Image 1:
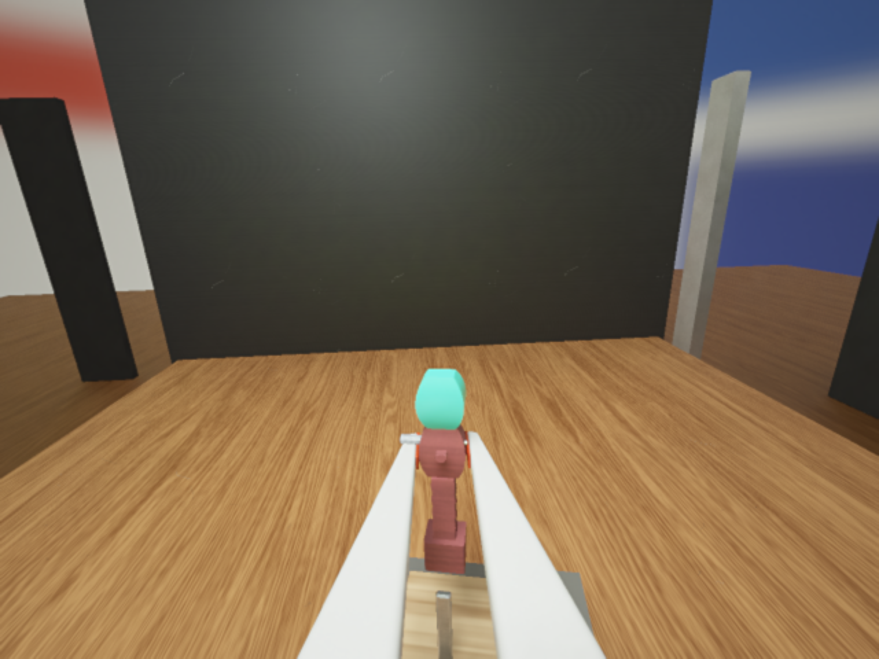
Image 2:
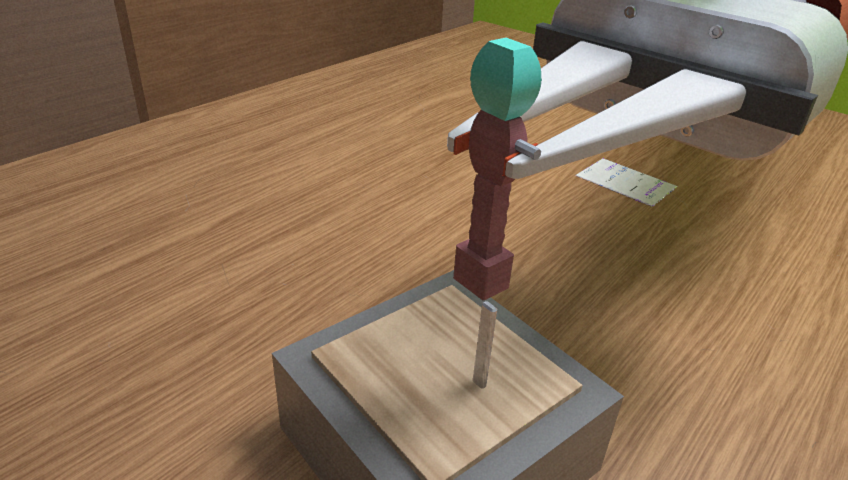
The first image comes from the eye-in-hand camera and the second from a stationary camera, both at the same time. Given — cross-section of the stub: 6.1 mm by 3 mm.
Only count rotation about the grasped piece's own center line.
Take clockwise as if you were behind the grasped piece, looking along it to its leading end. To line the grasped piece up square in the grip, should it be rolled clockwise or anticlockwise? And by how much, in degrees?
8 degrees anticlockwise
